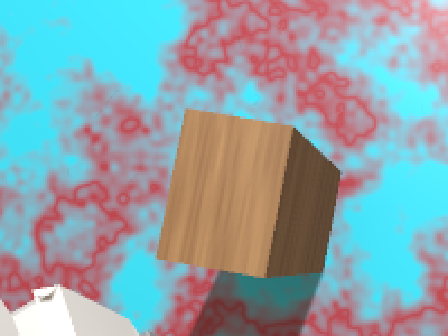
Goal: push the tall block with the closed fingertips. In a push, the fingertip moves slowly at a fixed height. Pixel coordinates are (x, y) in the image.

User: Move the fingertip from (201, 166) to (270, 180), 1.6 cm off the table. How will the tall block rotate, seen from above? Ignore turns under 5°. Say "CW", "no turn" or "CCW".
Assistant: CW

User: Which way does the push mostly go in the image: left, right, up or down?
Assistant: right
